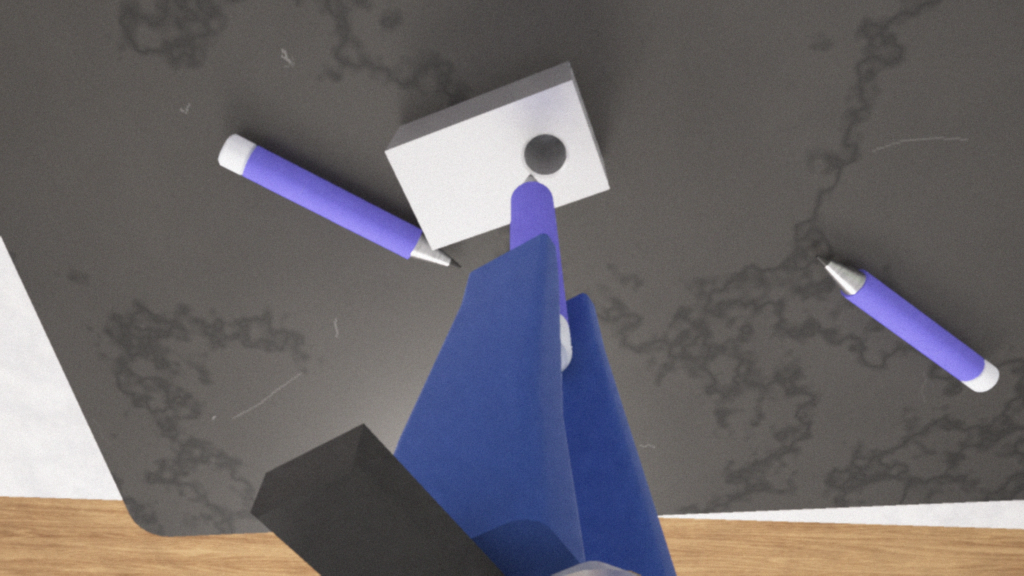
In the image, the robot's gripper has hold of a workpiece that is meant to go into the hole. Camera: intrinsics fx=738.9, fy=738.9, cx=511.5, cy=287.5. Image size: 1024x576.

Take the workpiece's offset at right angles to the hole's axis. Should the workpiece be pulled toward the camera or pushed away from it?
pulled

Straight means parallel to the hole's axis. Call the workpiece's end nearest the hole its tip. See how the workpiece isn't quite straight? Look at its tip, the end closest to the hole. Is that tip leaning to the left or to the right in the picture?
Left

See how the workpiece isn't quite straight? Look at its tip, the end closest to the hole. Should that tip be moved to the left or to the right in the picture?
Right

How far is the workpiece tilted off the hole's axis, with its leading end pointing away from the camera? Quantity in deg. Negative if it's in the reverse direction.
-2

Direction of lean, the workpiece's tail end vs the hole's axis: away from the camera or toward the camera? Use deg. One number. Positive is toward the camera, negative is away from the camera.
-2

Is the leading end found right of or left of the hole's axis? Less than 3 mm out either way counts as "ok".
Left

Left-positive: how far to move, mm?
-4.6 mm
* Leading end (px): (530, 176)
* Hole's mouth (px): (545, 155)
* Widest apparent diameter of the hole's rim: 43 px
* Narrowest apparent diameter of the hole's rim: 41 px
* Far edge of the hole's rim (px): (544, 176)
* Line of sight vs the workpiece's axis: 22°
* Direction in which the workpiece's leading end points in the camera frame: [0.00, -0.50, 0.86]
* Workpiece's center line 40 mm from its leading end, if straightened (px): (528, 228)
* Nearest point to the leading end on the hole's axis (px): (545, 170)
